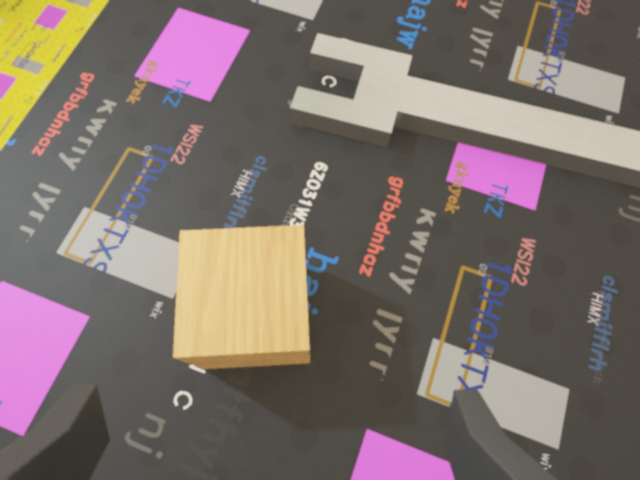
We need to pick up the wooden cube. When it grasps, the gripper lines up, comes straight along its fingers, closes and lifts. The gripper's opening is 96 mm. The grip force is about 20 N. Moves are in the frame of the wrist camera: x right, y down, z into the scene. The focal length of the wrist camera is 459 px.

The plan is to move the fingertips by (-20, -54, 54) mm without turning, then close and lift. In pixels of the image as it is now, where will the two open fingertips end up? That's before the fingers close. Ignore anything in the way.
(118, 225) and (360, 229)

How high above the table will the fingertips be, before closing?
52 mm

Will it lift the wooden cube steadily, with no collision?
Yes.

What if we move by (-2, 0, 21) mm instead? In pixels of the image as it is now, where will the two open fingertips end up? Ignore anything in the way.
(128, 388) and (423, 393)

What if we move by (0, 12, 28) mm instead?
(143, 417) and (425, 421)
